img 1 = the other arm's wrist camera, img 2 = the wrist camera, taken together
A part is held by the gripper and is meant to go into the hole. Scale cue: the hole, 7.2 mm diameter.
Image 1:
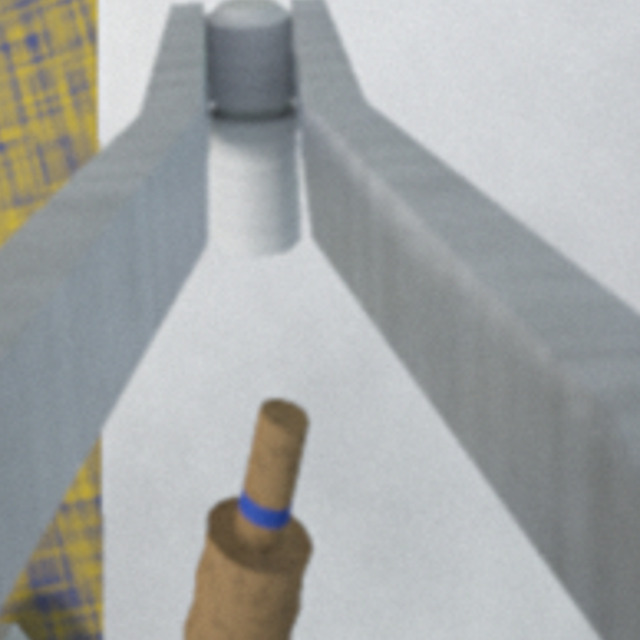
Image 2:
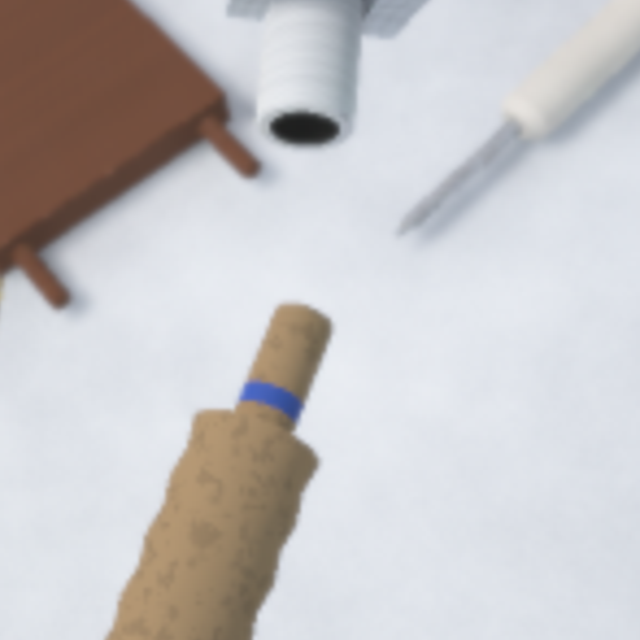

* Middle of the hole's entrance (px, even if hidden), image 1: (259, 239)
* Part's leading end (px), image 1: (284, 413)
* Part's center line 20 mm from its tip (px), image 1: (249, 581)
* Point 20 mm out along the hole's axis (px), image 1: (268, 409)
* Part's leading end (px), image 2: (305, 317)
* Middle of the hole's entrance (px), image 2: (304, 129)
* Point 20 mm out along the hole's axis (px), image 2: (288, 304)
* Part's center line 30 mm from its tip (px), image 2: (198, 586)
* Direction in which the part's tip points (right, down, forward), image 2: [0.40, -0.86, 0.32]
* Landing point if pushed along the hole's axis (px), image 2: (321, 134)
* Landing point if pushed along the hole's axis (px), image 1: (275, 236)
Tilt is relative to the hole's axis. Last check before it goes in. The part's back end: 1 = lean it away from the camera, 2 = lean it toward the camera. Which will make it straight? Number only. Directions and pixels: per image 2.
1
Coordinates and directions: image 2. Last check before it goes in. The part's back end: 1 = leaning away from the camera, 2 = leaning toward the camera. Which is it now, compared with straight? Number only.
2
